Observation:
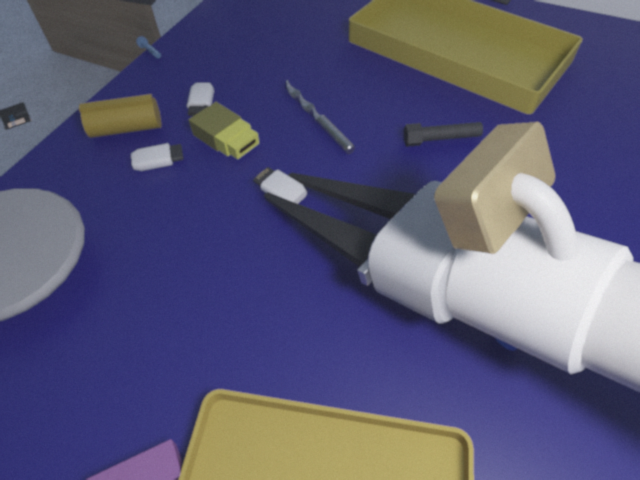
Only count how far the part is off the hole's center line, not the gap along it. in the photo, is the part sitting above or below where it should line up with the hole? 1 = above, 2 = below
2

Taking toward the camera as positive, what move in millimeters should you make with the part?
-9 mm

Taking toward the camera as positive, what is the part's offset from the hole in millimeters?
9 mm
